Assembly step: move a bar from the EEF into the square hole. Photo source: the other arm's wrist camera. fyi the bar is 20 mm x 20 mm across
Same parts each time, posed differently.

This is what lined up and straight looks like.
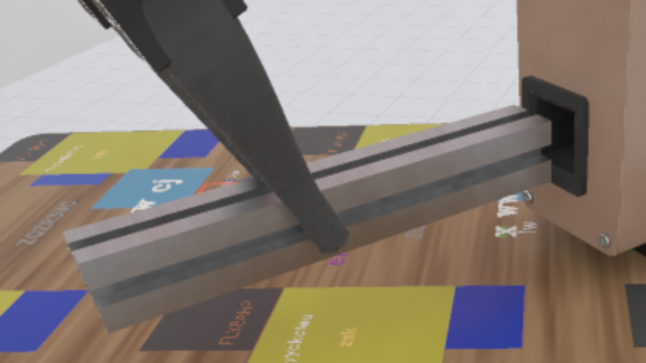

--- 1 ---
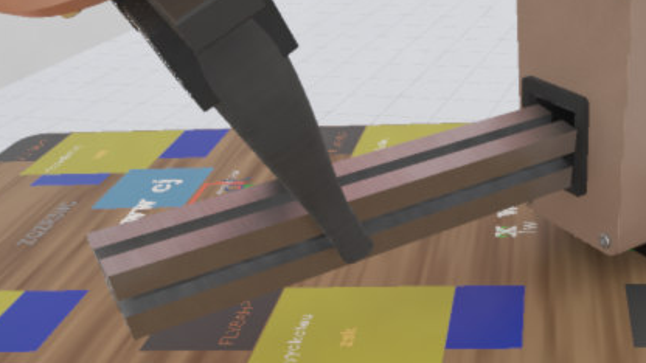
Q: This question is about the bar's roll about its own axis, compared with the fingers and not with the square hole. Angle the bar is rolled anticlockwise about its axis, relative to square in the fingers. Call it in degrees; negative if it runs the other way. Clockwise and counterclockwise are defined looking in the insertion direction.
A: 0.0

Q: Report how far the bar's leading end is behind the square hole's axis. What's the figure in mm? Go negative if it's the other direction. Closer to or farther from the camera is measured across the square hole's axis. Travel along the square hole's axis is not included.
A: -4.8

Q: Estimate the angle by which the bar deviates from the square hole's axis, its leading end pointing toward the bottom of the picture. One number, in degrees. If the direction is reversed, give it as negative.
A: 0.0
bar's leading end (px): (554, 145)
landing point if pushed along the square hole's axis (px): (561, 143)
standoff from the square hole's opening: 3.0 mm

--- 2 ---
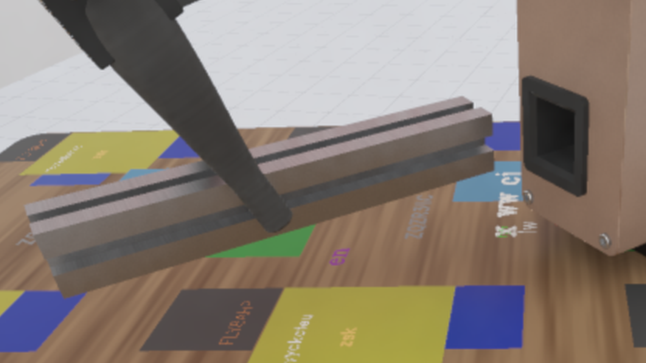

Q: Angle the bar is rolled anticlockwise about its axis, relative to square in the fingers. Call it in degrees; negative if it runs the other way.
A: 0.0

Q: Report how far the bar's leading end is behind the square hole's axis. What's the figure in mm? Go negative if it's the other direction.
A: 22.3

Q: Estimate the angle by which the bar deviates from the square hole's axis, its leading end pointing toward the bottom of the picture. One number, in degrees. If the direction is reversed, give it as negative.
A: 1.0
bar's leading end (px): (478, 133)
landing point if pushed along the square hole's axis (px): (510, 123)
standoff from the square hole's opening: 13.5 mm

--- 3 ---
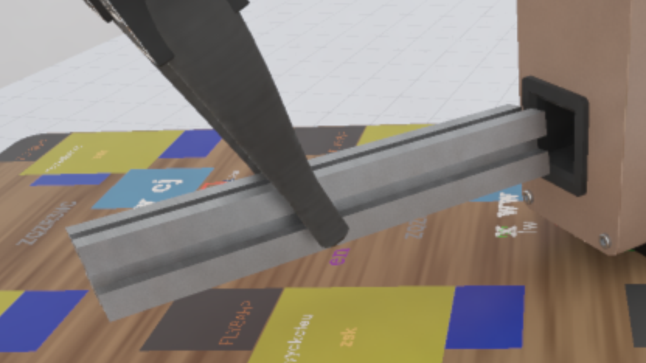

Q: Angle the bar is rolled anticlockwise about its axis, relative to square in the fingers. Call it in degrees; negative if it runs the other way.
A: 7.6

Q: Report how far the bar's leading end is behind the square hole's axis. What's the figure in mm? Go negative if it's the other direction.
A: 3.3

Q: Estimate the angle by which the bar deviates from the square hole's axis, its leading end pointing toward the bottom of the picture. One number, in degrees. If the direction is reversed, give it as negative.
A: 0.1
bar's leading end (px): (529, 138)
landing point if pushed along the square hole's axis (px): (544, 133)
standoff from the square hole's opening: 6.3 mm

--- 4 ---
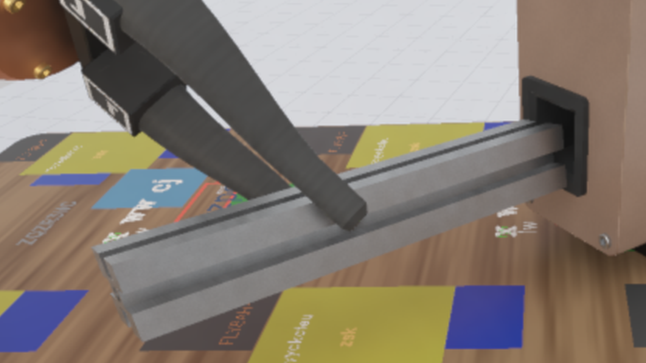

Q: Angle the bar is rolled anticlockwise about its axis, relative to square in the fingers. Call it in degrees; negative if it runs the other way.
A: -30.1

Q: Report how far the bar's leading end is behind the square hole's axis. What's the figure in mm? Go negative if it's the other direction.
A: 2.0
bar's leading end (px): (544, 153)
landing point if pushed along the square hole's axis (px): (551, 150)
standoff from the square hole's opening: 2.9 mm

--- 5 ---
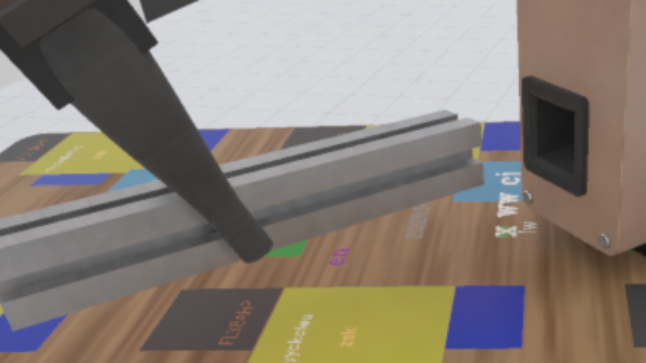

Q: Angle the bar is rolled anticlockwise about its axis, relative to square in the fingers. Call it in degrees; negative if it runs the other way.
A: 12.4

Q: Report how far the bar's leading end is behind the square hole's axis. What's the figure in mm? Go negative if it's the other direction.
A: 10.3

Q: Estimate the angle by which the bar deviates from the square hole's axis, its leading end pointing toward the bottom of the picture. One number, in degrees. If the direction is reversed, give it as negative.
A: 1.0
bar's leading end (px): (464, 146)
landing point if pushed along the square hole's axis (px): (530, 127)
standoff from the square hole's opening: 26.7 mm

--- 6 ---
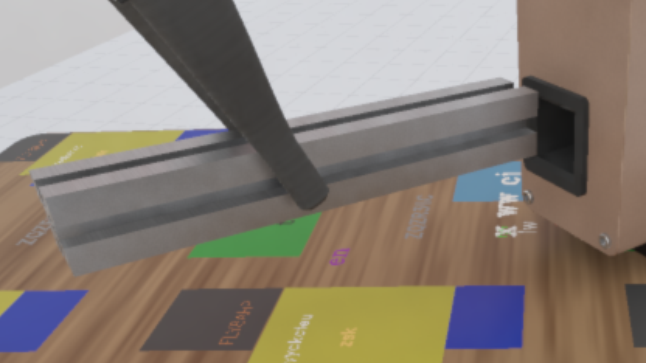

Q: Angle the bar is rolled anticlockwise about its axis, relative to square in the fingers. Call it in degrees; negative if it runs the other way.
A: 0.0

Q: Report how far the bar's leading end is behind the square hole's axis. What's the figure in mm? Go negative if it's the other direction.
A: 1.7

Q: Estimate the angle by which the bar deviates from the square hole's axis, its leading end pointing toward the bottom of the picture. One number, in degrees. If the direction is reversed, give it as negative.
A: 2.5
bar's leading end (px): (518, 116)
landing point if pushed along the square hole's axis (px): (541, 109)
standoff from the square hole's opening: 9.2 mm

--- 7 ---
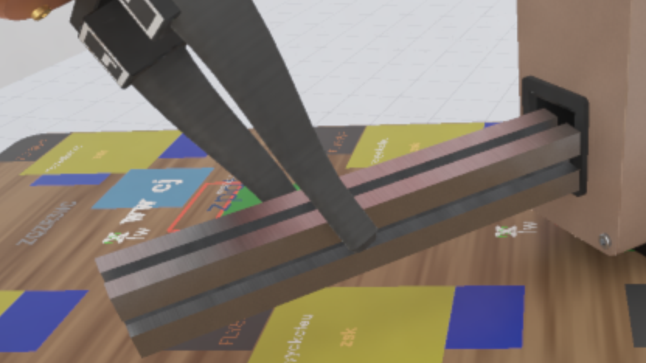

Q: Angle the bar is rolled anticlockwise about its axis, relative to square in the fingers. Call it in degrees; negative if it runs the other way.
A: -29.6

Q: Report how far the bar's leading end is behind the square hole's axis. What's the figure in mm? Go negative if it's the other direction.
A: -9.1

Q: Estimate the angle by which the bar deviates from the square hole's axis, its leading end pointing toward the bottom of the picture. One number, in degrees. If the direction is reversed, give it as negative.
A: -1.6
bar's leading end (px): (561, 149)
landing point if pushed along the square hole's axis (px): (570, 146)
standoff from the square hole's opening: 3.6 mm
